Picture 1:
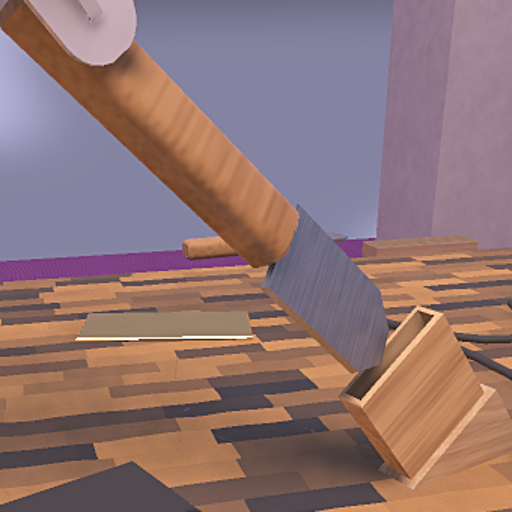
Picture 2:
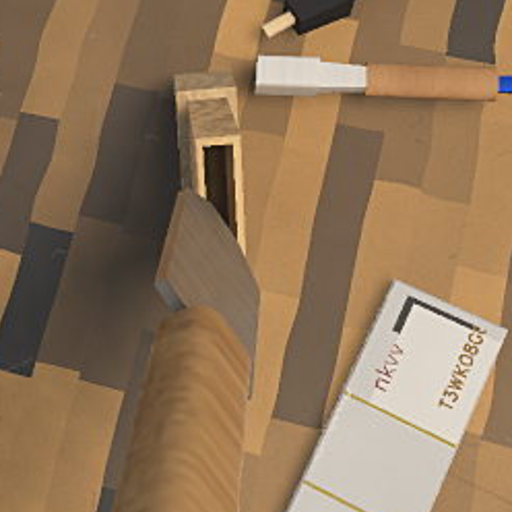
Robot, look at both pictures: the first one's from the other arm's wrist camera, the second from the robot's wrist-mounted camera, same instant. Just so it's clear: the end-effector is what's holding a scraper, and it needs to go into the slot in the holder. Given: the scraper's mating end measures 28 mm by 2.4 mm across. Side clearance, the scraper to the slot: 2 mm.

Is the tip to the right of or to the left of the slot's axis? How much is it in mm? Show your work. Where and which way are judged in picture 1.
Tip at [383, 347], slot at [389, 354]
Gap along the axis ≈ 3.5 mm
Pushed straight in, it lands at [388, 355]
Its miss has a component of 2.1 px to the left
Scale that way ≈ 3.73 px/mm
Offset = 2.1 / 3.73 = 0.6 mm
=> Left, 0.6 mm
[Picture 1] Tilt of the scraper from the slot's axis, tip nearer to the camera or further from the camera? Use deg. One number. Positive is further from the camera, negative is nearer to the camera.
-5
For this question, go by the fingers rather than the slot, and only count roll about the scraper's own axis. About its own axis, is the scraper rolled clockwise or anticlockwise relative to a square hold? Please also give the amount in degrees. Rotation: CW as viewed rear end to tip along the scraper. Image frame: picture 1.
Anticlockwise, 29 degrees
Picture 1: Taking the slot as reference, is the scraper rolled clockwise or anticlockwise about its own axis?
Anticlockwise
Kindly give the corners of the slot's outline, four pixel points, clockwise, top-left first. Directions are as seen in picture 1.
[417, 310], [434, 315], [360, 400], [344, 392]
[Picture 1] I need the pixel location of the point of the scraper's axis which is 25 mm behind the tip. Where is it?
[327, 292]
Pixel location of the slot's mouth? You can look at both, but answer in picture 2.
[221, 216]
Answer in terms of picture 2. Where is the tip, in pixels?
[223, 225]
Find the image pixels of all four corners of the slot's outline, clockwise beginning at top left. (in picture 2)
[202, 146], [233, 143], [239, 284], [210, 286]
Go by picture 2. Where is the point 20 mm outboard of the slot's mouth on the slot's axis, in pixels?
[229, 250]
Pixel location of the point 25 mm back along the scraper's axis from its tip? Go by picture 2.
[213, 285]
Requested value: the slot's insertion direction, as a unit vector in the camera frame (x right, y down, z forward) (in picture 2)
[0.09, -0.34, 0.94]
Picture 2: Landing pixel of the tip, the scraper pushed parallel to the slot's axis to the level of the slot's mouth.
[221, 219]
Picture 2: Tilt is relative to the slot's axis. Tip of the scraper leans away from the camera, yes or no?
No
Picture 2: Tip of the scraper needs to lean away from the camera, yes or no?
Yes
